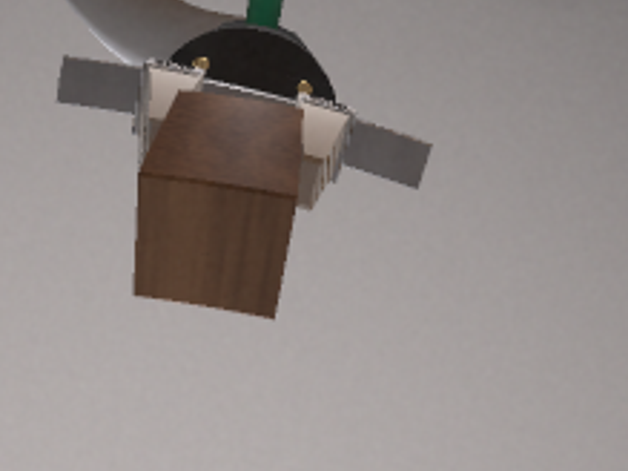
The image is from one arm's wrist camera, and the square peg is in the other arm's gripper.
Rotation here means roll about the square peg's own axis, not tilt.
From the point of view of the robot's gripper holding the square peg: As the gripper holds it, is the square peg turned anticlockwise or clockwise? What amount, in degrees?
Clockwise, 5 degrees
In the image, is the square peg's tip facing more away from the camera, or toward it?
Toward
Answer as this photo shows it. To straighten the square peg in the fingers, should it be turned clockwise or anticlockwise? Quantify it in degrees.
Clockwise, 5 degrees
